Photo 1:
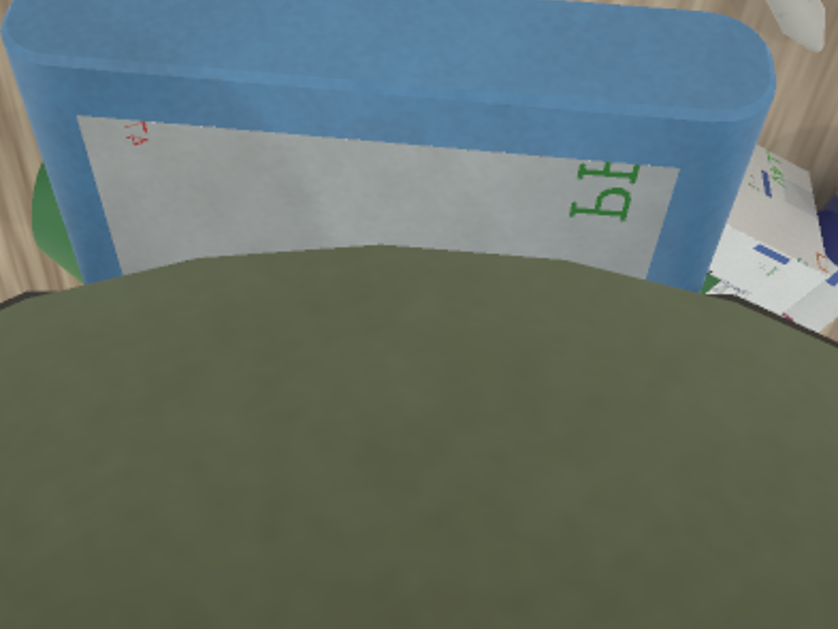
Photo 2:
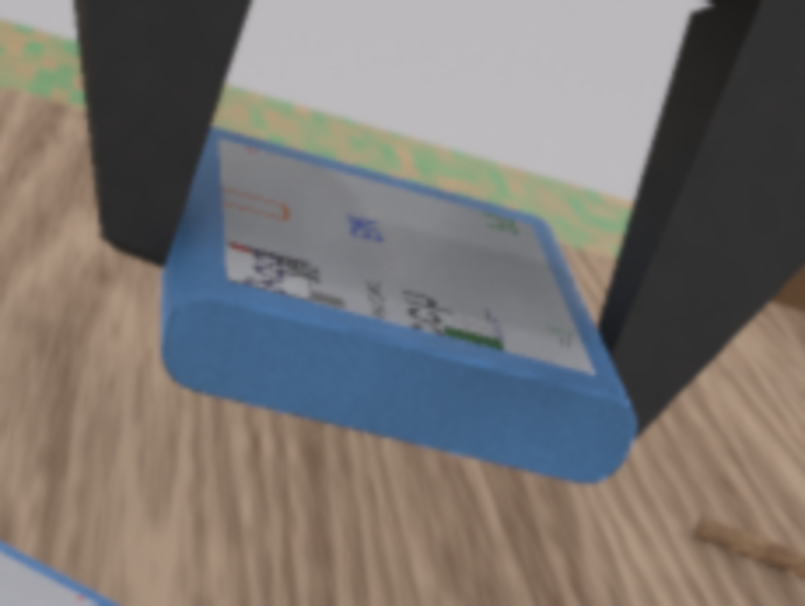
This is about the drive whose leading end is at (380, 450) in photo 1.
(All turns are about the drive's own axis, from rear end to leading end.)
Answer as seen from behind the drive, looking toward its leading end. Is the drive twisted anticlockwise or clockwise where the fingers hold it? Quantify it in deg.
clockwise, 7 degrees

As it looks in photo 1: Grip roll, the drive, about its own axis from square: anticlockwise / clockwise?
clockwise

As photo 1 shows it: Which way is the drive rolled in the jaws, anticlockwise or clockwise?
clockwise
